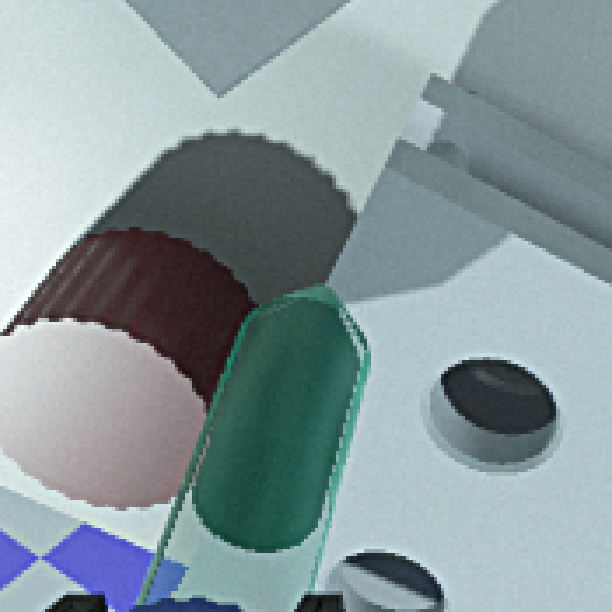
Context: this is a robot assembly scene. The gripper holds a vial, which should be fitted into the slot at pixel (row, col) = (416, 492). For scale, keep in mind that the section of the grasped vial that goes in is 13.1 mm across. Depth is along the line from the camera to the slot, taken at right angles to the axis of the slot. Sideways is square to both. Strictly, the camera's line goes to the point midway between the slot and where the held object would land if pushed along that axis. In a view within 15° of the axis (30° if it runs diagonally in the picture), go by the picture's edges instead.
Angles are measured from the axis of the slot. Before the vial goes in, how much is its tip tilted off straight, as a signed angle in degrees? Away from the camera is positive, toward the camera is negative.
+4°
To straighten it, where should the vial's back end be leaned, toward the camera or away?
It should be leaned away from the camera.
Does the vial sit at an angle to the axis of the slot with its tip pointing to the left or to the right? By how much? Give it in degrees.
5 degrees left
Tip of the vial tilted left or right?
Left
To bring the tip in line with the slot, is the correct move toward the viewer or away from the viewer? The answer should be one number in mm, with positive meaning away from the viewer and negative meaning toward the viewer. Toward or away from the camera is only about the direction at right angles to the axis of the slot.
+6.1
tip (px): [322, 298]
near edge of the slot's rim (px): [515, 368]
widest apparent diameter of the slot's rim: 132 px
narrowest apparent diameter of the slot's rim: 103 px
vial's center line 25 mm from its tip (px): [282, 422]
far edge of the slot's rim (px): [471, 462]
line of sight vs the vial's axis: 30 degrees
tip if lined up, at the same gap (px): [492, 417]
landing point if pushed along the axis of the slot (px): [322, 296]
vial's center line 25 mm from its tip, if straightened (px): [254, 428]
